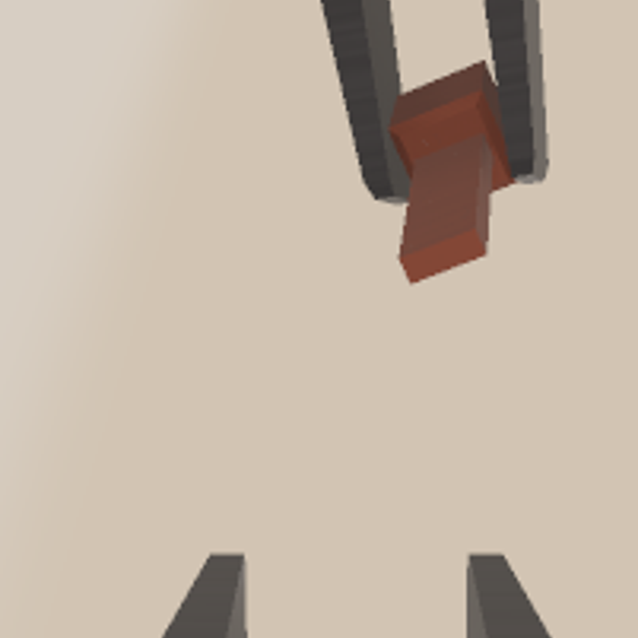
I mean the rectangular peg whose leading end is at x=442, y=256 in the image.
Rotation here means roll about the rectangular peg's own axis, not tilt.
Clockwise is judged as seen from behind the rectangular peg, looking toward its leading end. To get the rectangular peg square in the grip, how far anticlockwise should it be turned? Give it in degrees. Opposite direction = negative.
+13
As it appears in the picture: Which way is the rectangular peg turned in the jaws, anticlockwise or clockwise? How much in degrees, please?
anticlockwise, 13°
